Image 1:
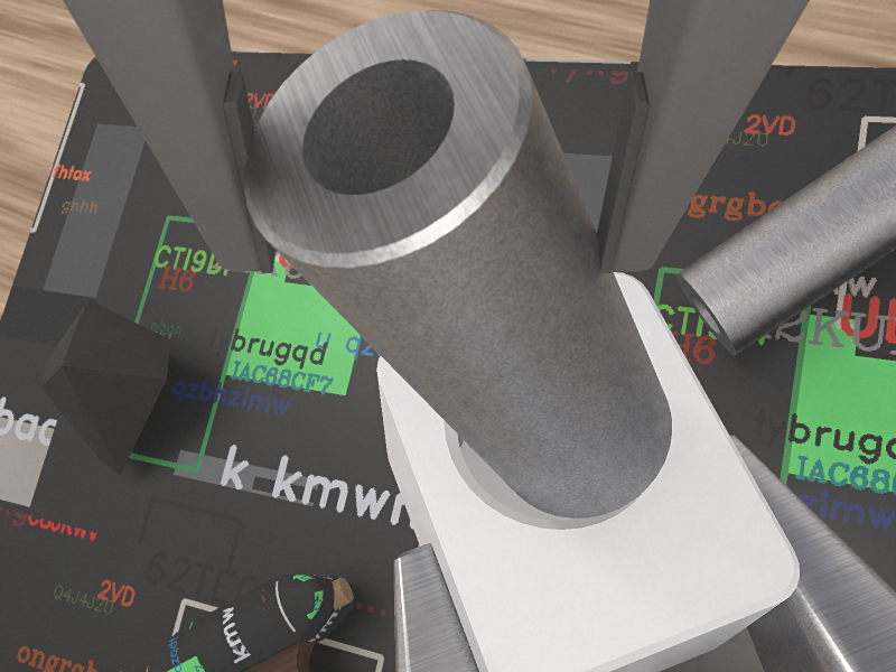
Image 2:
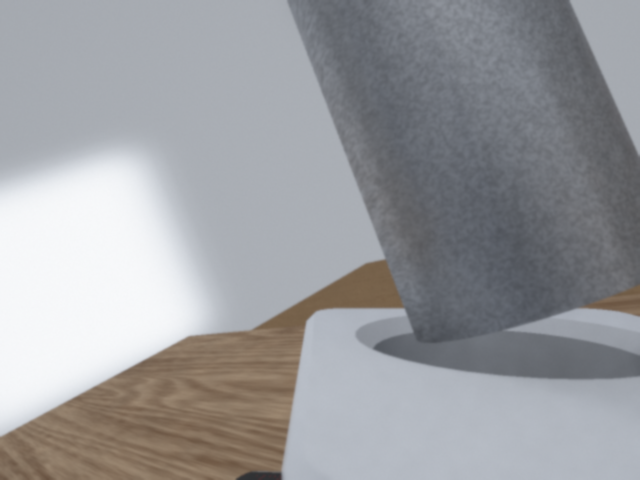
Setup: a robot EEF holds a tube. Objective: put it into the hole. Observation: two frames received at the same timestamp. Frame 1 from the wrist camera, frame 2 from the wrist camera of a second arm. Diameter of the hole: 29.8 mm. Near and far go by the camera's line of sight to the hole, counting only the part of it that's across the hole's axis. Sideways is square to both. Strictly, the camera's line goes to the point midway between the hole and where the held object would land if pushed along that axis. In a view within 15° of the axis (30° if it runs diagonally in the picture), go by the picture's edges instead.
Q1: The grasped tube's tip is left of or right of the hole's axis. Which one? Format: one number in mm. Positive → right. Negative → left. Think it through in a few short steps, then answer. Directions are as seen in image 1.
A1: Leading end at [580, 429], hole at [553, 422]
Gap along the axis ≈ 5.0 mm
Pushed straight in, it lands at [576, 442]
Its miss has a component of 27.2 px right
Scale that way ≈ 6.61 px/mm
Offset = 27.2 / 6.61 = 4.1 mm
So: 4.1
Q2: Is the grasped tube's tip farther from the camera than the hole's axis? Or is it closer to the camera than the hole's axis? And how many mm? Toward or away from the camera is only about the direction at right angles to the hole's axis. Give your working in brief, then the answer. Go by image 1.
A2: Image 1: leading end at [580, 429], hole at [553, 422]
Image 2: leading end at [537, 297], hole at [504, 336]
Let g be the gap along the axis, d the offset away from image 1's camera, and s the offset to the right in image 1
s ≈ 4.1 mm
In image 1 it looks 0.0 mm out along the axis: 0.41 g + 0.91 d - 0.03 s = 0.0
In image 2 it looks 4.3 mm out along the axis: 0.98 g + 0.18 d - 0.06 s = 4.3
Solving: g = 5.0 mm, d = -2.1 mm
So: closer, 2.1 mm
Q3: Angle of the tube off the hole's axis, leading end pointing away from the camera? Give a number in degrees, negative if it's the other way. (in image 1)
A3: 8
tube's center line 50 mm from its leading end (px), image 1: [466, 259]
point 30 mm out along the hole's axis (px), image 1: [580, 327]
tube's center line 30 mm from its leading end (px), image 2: [431, 41]
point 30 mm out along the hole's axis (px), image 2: [506, 69]
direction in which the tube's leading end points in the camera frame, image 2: [0.34, 0.93, -0.10]
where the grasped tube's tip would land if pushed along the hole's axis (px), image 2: [536, 344]
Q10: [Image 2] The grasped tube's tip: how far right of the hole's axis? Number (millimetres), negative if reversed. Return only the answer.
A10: 3.2
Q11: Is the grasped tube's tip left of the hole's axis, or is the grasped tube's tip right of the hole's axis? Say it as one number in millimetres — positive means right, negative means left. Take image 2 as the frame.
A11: 3.2
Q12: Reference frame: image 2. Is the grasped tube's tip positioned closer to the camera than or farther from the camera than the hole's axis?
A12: closer
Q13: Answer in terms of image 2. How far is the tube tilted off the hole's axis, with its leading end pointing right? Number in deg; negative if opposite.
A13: 21
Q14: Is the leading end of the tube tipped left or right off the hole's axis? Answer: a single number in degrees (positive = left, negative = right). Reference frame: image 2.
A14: -21
